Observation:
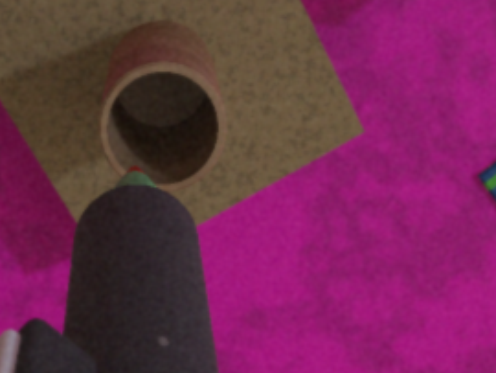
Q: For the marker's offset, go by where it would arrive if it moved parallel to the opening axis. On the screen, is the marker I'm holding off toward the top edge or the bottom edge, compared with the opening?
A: bottom
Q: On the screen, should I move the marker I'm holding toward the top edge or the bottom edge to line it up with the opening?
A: top
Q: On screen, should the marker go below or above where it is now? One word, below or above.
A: above
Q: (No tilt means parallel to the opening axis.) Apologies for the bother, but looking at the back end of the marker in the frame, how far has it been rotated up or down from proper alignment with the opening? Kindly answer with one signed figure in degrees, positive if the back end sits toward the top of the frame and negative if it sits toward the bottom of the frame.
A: -2.2°
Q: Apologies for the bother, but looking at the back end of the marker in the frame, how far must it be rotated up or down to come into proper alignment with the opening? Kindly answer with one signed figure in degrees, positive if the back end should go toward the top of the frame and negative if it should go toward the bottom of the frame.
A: +2.2°
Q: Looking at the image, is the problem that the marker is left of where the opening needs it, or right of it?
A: It's left of it.
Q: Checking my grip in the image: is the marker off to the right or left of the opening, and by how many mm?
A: Left, 3.7 mm
